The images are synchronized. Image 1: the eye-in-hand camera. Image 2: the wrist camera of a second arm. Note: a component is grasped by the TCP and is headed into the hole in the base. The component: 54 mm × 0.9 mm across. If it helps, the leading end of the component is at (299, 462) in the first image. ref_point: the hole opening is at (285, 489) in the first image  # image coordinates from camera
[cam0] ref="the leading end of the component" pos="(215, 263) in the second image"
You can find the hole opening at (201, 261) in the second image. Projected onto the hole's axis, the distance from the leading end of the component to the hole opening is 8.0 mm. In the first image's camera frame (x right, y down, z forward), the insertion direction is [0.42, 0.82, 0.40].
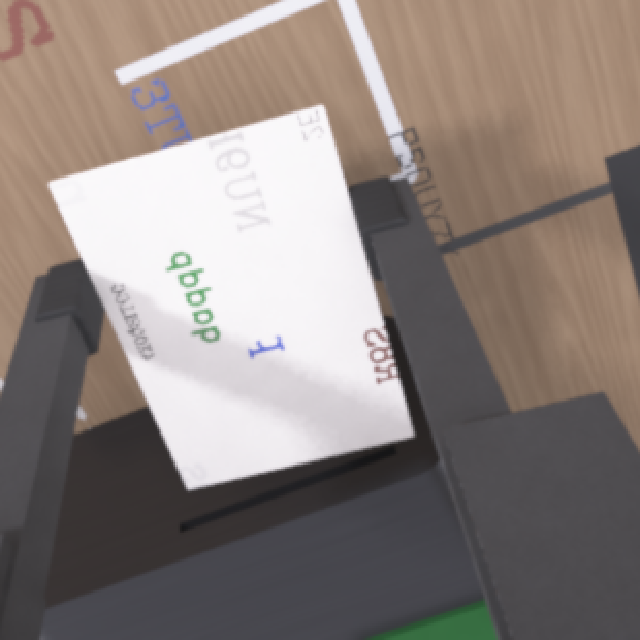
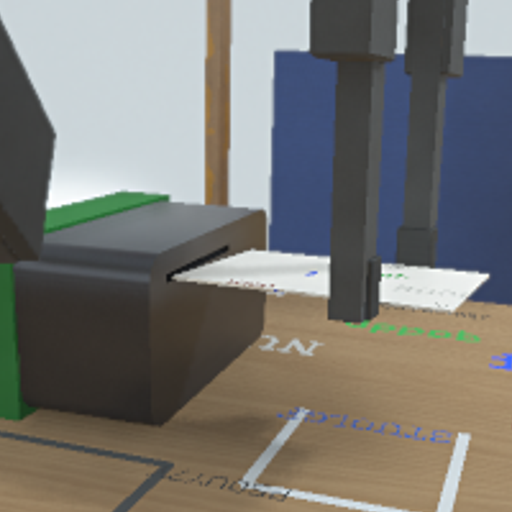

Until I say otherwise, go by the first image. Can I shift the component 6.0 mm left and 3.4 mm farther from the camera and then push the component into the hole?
Not yet. Tilt the component's rear end 7.1° left and 3.4° farther from the camera, pivoting on its tip. Then make that move, and guide it straight in.
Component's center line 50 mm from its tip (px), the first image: (238, 294)
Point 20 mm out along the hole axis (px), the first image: (251, 432)
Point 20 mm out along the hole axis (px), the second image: (256, 266)
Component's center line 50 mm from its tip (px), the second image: (356, 278)
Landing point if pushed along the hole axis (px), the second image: (193, 260)
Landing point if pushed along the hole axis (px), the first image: (312, 485)

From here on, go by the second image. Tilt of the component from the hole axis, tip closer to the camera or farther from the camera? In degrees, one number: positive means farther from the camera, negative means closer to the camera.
7.8
